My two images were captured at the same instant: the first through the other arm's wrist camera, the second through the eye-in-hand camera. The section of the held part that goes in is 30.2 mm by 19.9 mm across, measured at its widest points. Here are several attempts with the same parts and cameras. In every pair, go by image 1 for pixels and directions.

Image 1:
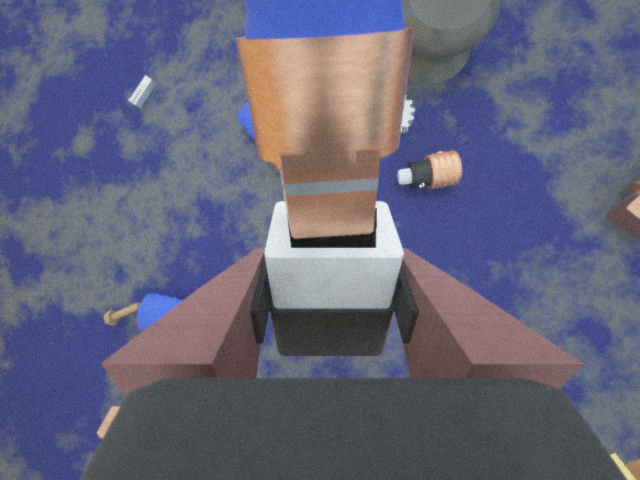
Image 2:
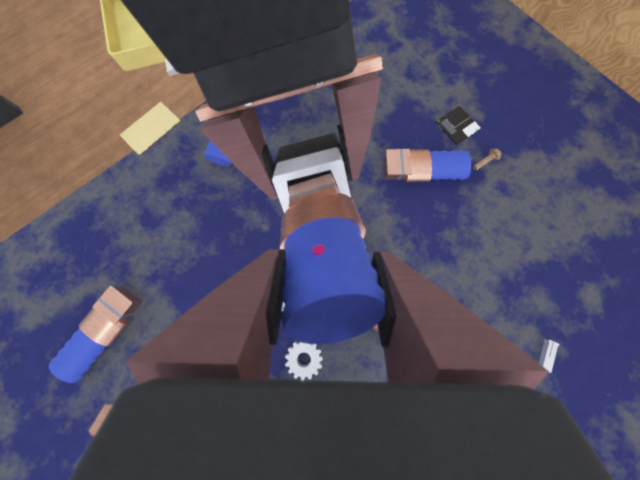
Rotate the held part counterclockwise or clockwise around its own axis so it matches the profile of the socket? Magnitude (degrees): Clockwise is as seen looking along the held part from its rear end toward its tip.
clockwise, 3 degrees

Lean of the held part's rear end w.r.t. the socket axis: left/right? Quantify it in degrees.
left, 3 degrees

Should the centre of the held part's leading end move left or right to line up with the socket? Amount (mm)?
right, 1 mm
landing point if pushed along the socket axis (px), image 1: (329, 225)

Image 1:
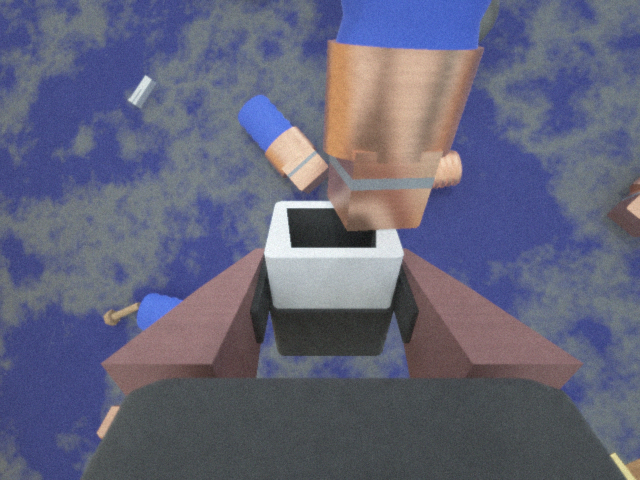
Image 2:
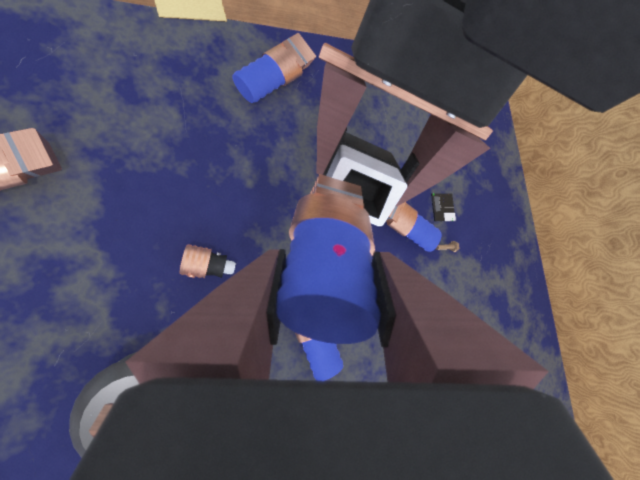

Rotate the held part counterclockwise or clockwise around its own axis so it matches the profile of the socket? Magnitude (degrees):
clockwise, 7 degrees

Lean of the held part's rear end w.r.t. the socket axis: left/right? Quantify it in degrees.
right, 2 degrees

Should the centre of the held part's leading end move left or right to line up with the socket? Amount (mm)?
left, 14 mm
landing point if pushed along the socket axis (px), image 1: (374, 214)

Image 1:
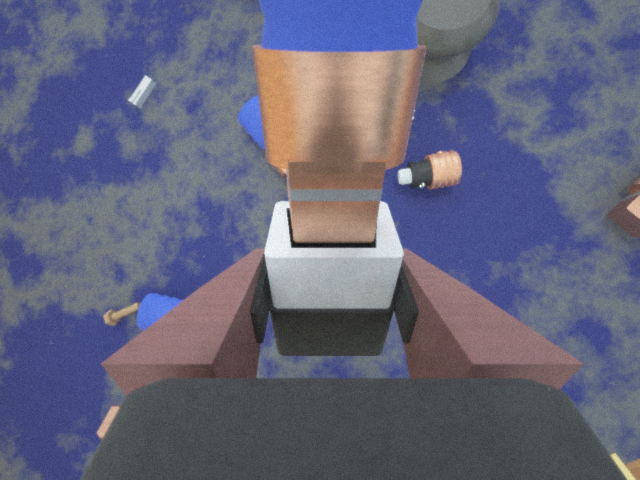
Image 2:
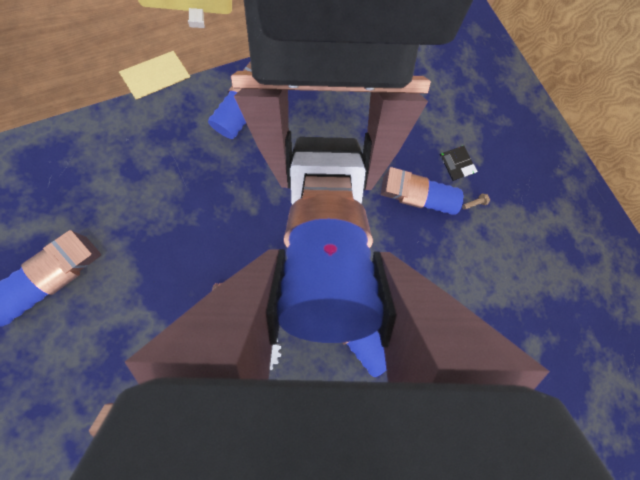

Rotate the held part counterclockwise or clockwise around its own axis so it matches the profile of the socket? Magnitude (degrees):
0 degrees

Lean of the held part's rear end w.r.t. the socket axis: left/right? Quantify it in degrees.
0 degrees

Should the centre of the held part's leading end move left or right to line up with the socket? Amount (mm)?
0 mm
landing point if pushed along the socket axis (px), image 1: (332, 226)

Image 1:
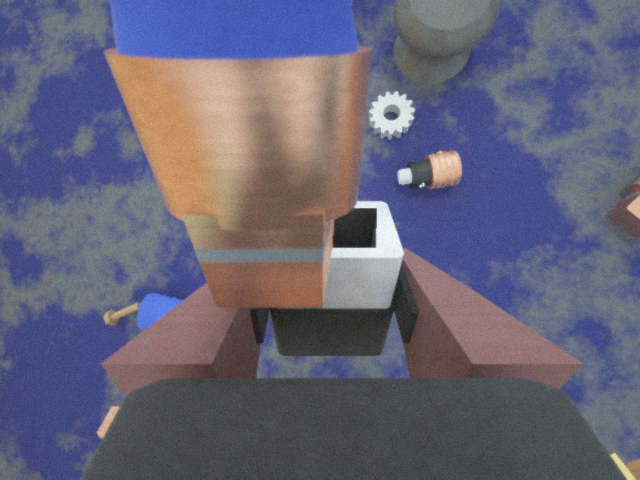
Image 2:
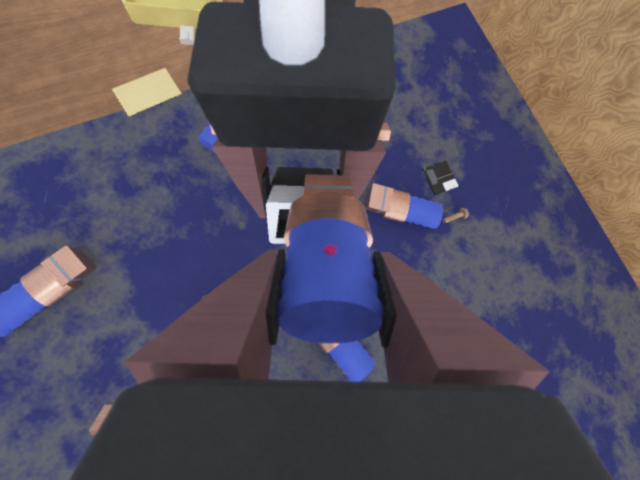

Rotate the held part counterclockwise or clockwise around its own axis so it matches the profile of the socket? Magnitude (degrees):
clockwise, 1 degree

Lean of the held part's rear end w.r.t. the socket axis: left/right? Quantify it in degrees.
0 degrees

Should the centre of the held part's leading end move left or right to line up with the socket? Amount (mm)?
right, 17 mm
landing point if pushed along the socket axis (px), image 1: (276, 284)

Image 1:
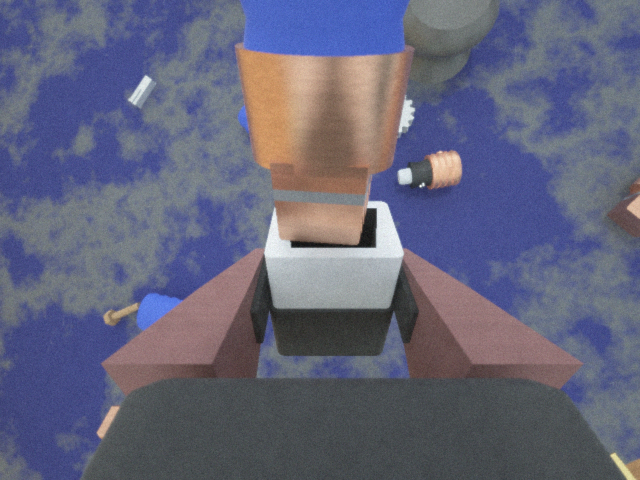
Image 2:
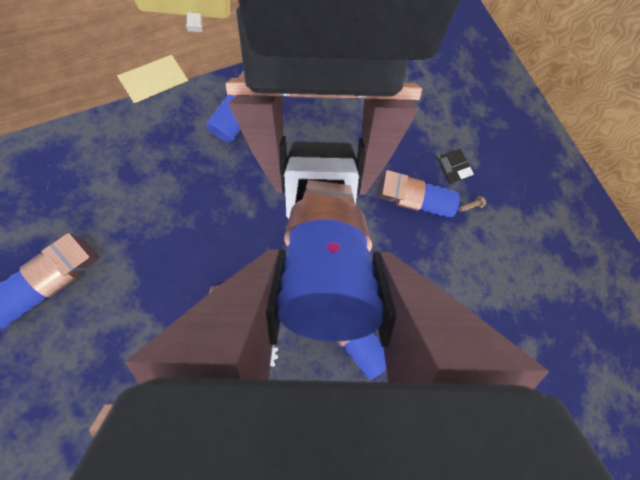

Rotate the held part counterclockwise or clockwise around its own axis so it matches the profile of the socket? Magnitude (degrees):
counterclockwise, 6 degrees

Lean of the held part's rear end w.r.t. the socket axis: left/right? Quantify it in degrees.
0 degrees

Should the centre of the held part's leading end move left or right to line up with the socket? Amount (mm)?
right, 4 mm
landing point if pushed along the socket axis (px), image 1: (321, 225)
